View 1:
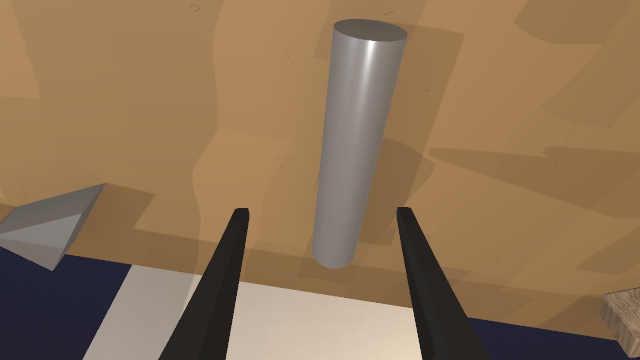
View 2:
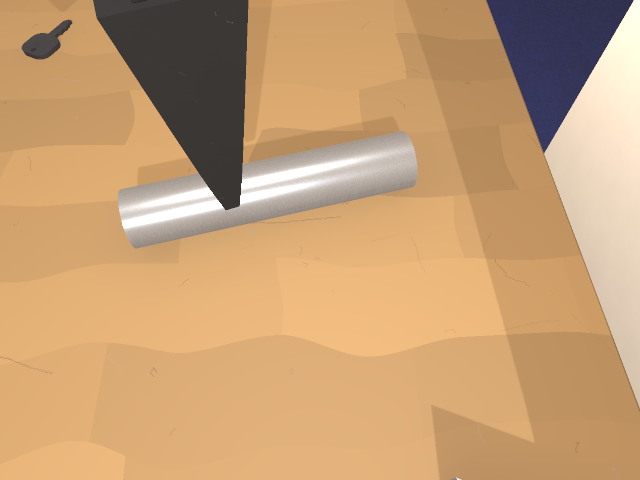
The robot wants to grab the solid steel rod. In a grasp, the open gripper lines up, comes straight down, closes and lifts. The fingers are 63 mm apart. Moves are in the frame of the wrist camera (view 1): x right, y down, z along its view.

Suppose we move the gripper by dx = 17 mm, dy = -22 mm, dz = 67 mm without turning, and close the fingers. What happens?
It's held firmly, and lifts cleanly.
